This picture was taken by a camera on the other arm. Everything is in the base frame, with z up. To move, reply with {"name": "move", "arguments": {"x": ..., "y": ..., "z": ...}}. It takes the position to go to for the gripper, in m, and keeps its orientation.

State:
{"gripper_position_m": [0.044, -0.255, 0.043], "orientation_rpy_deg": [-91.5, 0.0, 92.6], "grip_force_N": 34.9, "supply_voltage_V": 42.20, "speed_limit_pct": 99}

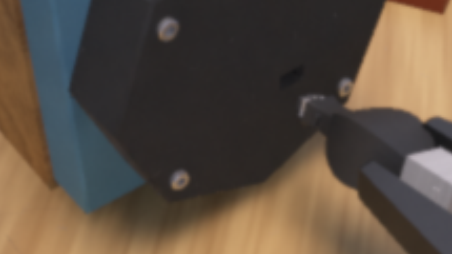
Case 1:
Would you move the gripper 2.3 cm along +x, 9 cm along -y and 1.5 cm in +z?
{"name": "move", "arguments": {"x": 0.067, "y": -0.345, "z": 0.058}}
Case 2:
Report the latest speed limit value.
99%
